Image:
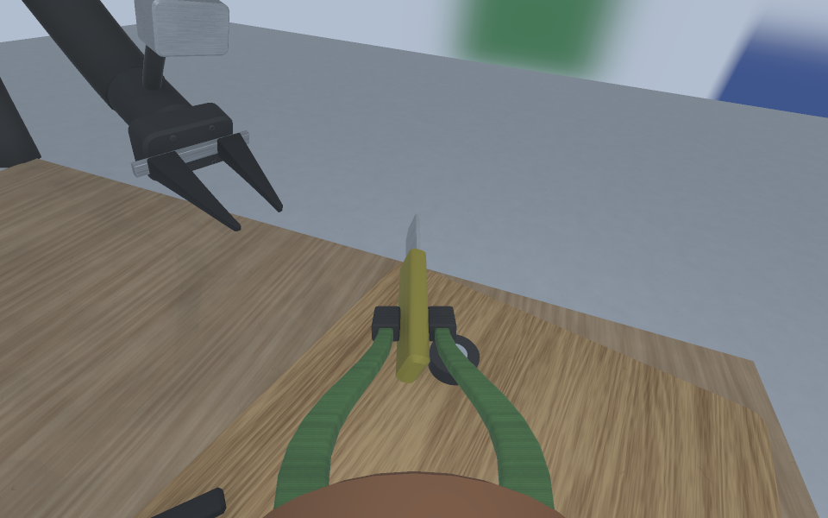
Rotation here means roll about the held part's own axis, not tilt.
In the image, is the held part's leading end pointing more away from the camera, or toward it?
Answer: away
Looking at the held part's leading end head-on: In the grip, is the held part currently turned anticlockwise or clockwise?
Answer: anticlockwise
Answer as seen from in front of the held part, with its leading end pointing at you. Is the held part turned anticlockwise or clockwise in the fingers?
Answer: anticlockwise
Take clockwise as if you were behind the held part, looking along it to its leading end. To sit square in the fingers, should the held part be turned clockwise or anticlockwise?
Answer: anticlockwise
